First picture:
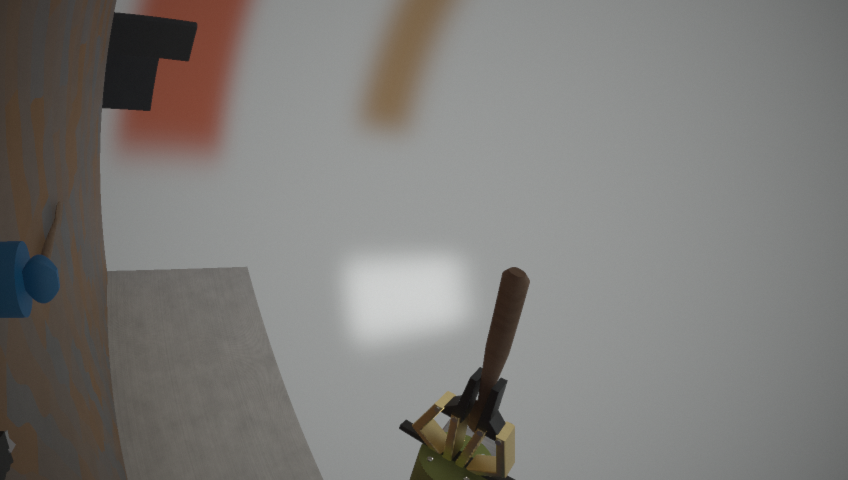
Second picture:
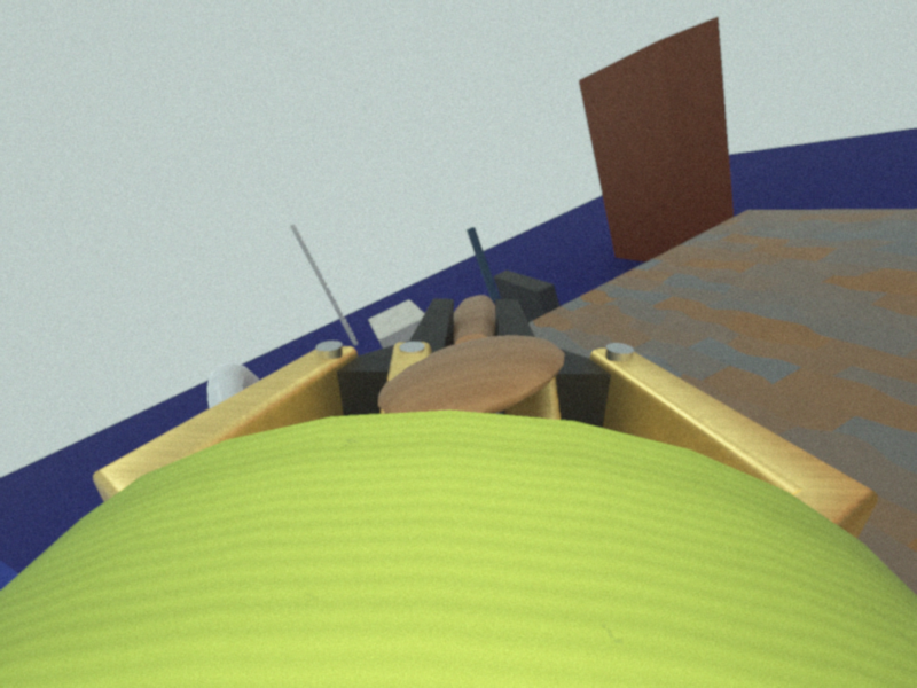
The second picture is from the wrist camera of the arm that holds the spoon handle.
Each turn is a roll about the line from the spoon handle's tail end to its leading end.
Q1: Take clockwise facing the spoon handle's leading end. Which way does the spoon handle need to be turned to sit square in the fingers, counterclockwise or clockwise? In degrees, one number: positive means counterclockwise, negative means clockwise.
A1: 14
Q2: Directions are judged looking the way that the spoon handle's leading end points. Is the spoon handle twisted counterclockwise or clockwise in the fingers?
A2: Counterclockwise
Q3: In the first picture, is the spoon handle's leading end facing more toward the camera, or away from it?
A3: Toward
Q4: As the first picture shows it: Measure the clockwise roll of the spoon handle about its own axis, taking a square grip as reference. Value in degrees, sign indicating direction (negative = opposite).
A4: 14
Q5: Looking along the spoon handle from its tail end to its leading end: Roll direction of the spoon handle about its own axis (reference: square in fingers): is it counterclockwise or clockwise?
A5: Counterclockwise
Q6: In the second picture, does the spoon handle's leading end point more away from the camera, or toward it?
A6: Away
